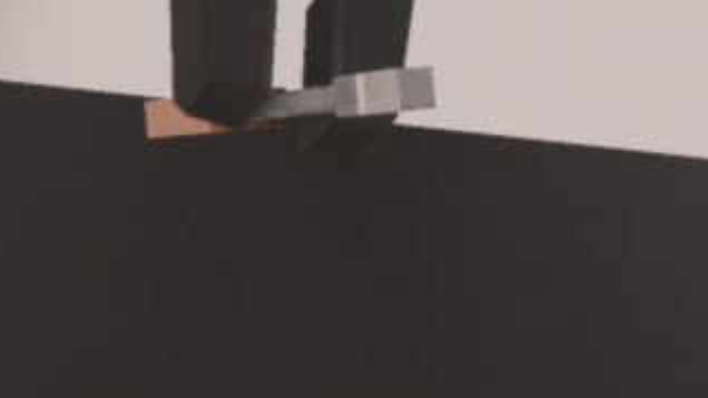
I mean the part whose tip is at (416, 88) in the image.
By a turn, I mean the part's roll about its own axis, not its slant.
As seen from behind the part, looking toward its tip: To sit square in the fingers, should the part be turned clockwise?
No
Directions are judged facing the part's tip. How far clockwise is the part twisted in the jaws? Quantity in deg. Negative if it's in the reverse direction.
-20
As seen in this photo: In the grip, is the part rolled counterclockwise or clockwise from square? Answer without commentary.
Counterclockwise
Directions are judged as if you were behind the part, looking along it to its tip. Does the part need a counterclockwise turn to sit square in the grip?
Yes
